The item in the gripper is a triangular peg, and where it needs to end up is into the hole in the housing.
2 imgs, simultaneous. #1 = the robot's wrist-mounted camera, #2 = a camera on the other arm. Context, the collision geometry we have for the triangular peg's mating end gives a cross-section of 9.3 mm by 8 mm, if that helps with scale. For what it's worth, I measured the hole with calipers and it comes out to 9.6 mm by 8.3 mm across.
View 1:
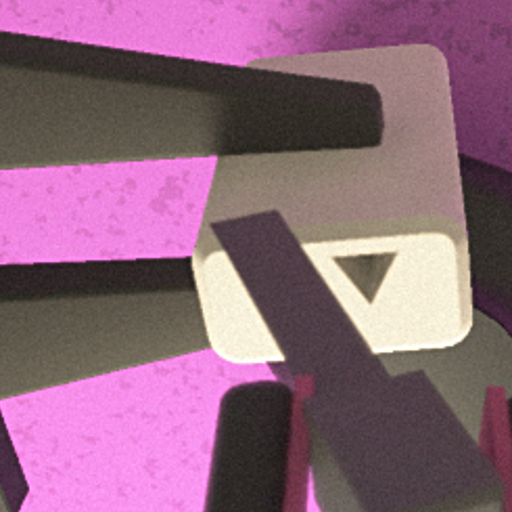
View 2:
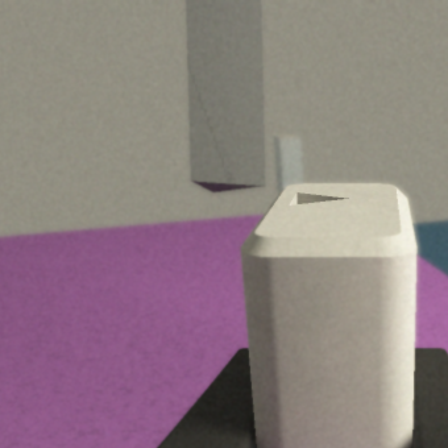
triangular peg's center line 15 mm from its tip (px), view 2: (220, 64)
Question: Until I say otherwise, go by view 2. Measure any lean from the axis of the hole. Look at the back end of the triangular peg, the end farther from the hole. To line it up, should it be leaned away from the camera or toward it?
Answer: Toward it
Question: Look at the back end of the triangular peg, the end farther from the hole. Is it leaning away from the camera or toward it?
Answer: Away
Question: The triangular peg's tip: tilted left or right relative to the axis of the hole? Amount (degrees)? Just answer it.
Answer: 2° left
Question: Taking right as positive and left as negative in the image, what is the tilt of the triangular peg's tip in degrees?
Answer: -2°
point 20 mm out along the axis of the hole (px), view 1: (364, 349)
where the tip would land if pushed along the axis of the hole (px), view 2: (226, 222)
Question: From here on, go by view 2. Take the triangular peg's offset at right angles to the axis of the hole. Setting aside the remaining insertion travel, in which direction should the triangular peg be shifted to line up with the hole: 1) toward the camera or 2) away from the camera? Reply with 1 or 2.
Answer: 2
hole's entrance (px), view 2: (311, 198)
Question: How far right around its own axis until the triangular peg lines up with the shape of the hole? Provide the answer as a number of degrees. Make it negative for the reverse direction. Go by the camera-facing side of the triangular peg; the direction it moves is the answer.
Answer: 2
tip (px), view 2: (223, 186)
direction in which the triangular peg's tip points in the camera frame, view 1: [-0.36, -0.55, 0.76]
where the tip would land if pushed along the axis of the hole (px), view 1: (248, 219)
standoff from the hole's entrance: 4.5 mm
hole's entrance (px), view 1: (366, 271)
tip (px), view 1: (245, 234)
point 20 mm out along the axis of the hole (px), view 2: (305, 52)
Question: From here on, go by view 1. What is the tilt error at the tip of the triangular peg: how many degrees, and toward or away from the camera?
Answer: 5° away from the camera
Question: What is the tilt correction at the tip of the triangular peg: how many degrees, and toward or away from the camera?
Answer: 5° toward the camera
